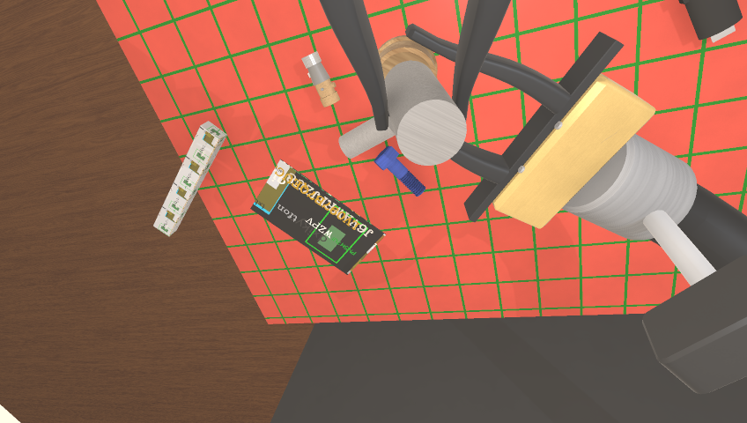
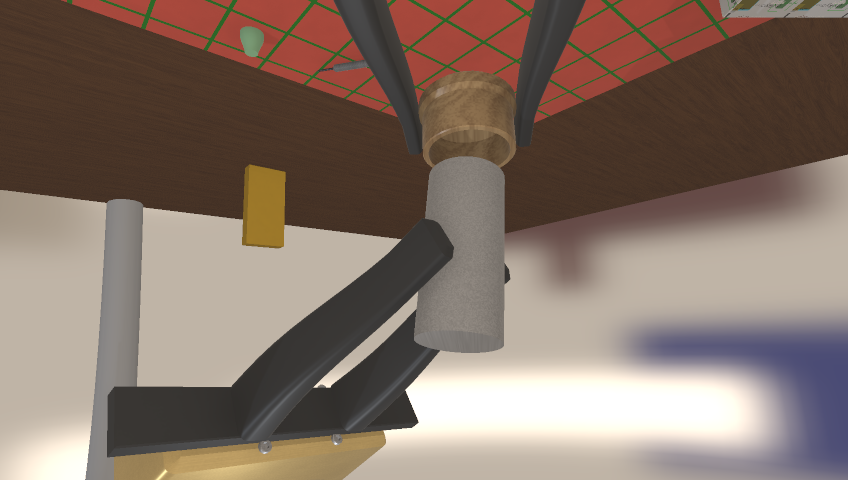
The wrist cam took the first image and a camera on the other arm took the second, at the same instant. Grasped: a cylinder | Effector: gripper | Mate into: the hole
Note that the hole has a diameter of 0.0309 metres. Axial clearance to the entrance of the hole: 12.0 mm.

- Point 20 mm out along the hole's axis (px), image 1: [405, 94]
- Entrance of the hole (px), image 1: [404, 81]
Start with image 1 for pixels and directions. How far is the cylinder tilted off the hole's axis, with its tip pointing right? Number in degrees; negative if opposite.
-7.4
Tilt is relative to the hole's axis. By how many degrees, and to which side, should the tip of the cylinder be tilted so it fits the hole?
7.4° to the right
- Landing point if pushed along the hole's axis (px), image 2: [465, 151]
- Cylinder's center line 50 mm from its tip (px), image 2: [460, 311]
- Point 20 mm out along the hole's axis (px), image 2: [471, 201]
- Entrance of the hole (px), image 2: [469, 153]
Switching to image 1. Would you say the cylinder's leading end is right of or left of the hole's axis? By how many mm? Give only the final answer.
Right, 2 mm
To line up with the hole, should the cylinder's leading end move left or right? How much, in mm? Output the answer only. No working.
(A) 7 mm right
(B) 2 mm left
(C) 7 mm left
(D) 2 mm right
B
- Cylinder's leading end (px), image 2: [466, 179]
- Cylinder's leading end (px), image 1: [409, 88]
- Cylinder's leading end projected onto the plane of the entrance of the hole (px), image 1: [408, 81]
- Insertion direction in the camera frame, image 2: [-0.01, -0.93, 0.36]
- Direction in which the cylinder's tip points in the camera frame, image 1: [-0.07, -0.56, 0.82]
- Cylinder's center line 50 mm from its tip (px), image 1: [427, 124]
